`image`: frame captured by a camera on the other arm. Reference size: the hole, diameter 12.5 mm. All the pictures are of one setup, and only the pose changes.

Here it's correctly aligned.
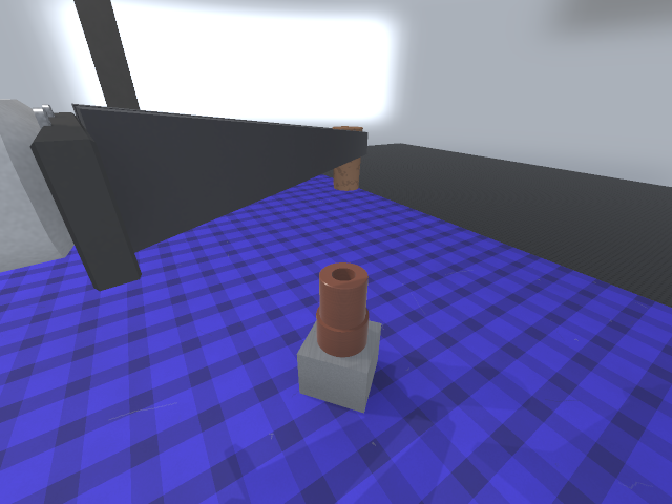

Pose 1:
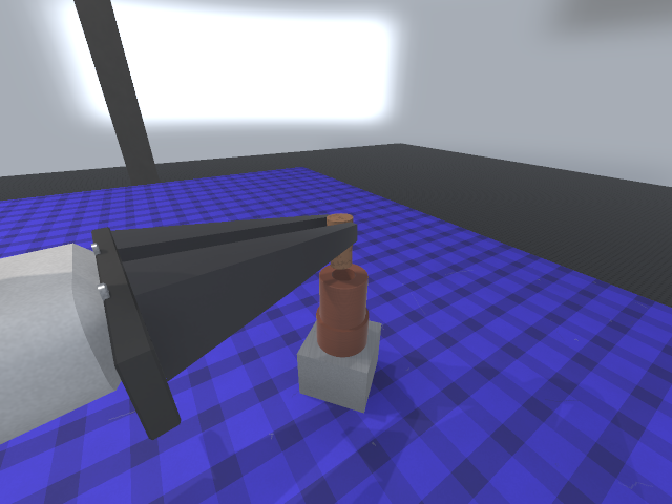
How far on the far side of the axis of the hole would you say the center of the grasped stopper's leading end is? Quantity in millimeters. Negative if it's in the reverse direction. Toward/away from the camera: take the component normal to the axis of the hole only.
-1
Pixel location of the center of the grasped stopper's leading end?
(341, 264)
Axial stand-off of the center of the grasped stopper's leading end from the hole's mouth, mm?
7 mm

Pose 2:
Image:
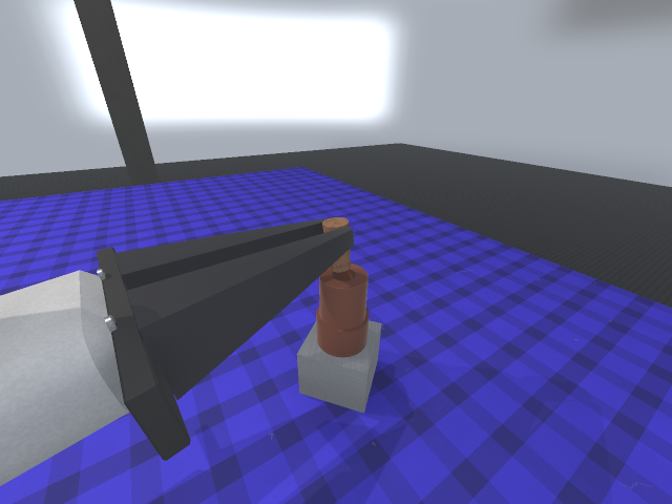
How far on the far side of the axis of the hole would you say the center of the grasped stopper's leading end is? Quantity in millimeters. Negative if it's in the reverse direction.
1
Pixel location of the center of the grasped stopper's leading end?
(340, 266)
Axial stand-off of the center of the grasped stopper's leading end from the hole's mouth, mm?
4 mm

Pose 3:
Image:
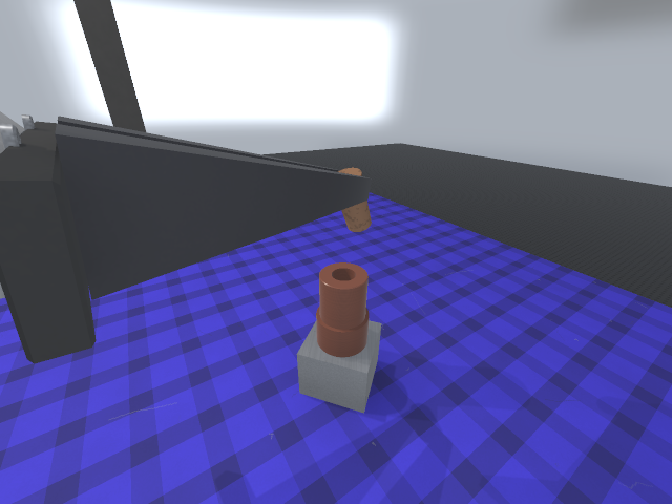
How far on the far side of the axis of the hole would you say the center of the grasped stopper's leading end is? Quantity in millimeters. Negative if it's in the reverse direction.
-6
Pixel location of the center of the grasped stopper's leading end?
(359, 224)
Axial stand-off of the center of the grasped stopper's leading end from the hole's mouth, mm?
30 mm

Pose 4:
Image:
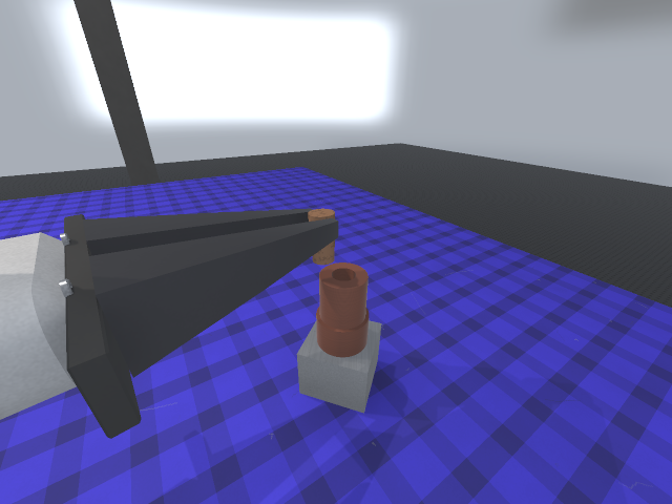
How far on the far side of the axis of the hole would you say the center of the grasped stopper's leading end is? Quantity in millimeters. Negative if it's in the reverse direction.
-1
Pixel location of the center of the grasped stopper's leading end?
(323, 259)
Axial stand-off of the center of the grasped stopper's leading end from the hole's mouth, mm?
9 mm

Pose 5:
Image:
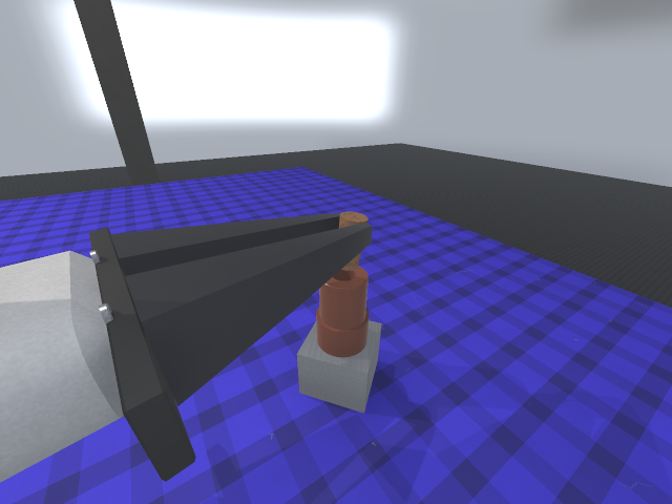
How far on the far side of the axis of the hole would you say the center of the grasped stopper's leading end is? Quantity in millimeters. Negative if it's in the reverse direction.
-7
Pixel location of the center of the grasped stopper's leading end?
(346, 264)
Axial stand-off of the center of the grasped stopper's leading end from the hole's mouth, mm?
10 mm

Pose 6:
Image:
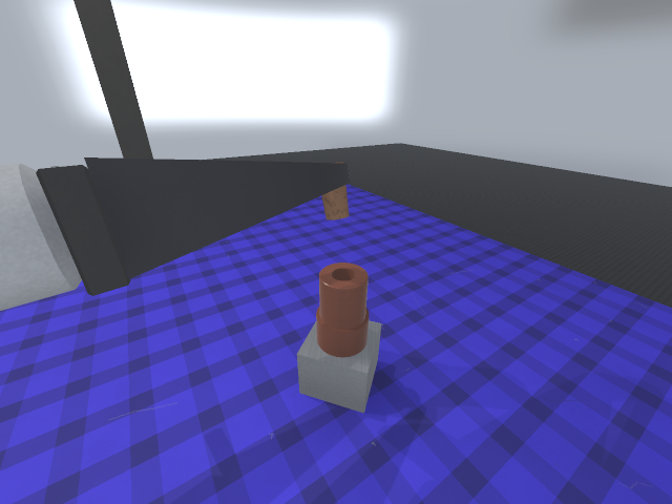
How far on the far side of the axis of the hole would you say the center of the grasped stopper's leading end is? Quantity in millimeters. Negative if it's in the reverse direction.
2
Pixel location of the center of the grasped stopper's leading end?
(337, 217)
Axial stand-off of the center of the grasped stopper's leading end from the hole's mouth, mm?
30 mm

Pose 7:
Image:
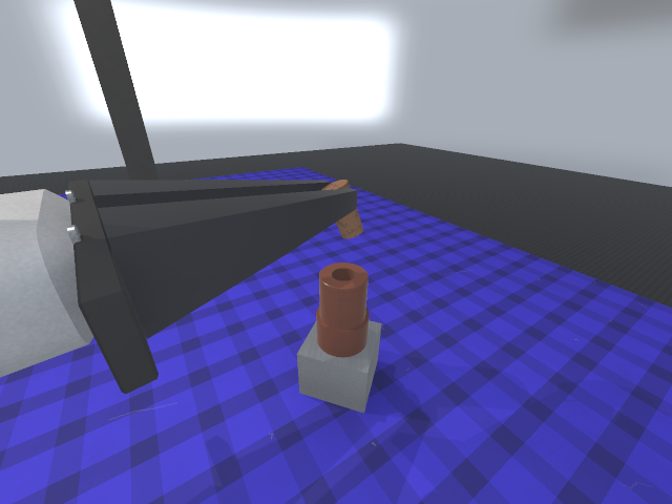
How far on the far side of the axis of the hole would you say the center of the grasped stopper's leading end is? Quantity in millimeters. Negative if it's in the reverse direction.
1
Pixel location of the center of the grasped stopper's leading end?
(352, 232)
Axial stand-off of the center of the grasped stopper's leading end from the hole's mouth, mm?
23 mm
